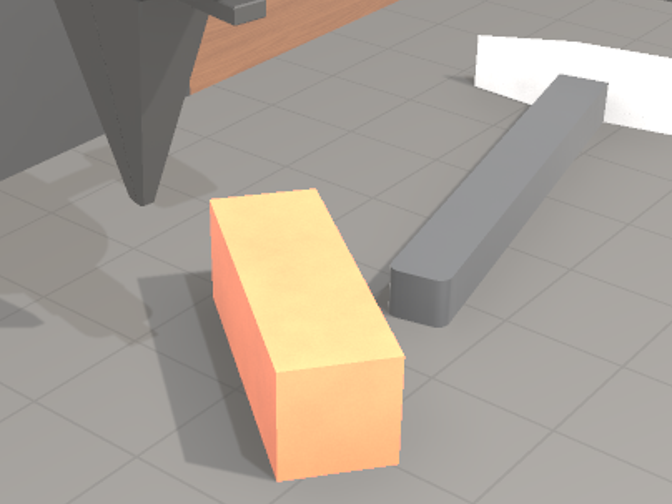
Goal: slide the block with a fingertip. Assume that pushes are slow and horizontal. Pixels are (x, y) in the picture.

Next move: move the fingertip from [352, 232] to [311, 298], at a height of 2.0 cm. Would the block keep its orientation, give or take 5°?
No
